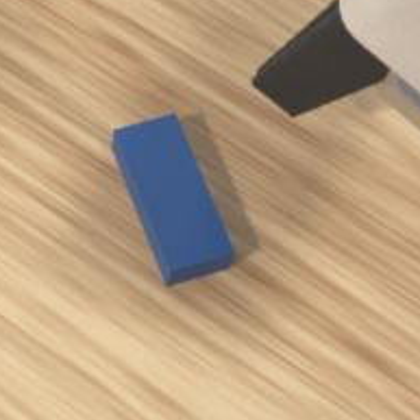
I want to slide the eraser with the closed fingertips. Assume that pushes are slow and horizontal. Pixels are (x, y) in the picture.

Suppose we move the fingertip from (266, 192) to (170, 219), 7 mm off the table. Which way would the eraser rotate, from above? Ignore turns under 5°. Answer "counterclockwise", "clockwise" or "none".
clockwise
